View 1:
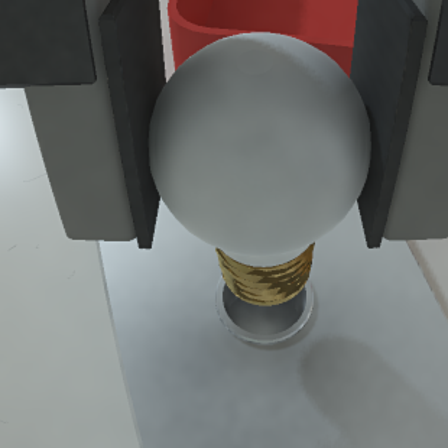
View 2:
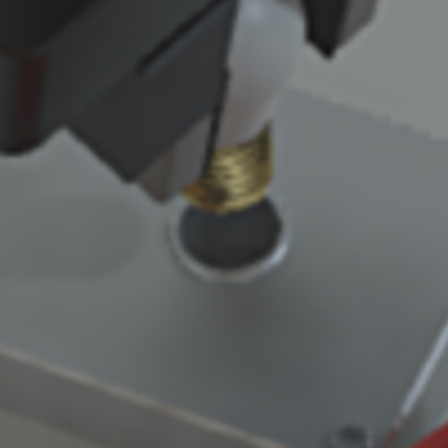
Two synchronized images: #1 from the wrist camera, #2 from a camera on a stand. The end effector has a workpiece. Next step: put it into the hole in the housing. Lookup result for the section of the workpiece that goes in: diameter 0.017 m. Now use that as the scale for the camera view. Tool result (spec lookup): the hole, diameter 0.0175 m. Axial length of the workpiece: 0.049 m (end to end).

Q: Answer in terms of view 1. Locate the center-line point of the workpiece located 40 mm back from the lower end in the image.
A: [258, 119]
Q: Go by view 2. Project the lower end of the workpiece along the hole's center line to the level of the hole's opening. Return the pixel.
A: [230, 227]
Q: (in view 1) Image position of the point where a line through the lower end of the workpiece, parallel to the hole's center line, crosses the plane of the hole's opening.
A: [264, 295]
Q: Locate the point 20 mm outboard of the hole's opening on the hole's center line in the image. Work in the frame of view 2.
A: [219, 154]
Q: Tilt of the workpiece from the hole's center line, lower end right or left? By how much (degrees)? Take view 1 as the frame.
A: right, 3°
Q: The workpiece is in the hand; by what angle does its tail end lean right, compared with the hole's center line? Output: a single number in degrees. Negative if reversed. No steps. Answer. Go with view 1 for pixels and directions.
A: -3
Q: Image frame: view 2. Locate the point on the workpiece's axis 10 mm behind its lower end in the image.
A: [220, 135]
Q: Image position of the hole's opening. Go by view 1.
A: [264, 295]
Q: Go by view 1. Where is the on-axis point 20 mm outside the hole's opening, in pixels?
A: [268, 251]
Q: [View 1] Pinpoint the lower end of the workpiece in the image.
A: [266, 265]
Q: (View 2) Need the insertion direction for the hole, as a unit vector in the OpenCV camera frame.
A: [0.04, 0.51, 0.86]
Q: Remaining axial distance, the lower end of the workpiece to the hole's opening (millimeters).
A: 14.4 mm
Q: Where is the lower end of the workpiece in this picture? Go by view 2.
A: [223, 174]
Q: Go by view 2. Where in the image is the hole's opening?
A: [229, 227]
